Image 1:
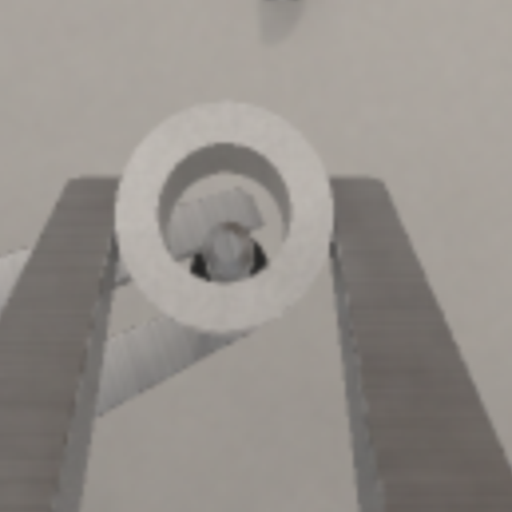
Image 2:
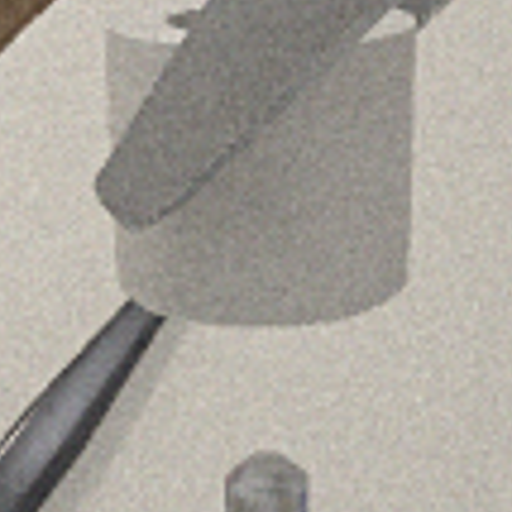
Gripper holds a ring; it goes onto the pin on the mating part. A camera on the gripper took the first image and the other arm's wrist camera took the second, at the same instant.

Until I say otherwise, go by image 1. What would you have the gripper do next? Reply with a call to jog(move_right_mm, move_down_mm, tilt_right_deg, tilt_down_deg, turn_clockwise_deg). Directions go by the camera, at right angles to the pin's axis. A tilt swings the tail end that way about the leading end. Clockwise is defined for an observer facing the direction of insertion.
jog(0.1, 0.1, 0, 0, 0)
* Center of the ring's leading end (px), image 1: (226, 232)
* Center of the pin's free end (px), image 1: (228, 246)
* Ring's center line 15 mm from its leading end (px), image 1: (224, 217)
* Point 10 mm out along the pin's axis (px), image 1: (227, 239)
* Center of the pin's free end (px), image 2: (266, 462)
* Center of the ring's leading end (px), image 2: (263, 273)
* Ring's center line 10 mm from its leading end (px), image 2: (261, 150)
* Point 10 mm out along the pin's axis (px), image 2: (265, 352)
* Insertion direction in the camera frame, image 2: [0.00, 0.94, 0.33]
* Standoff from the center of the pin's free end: 16.8 mm
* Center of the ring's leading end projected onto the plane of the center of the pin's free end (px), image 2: (265, 463)
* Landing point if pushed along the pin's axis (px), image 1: (227, 246)
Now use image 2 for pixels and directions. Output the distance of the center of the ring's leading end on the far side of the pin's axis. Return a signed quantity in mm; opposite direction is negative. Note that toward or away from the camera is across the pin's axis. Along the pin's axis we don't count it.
-0.1
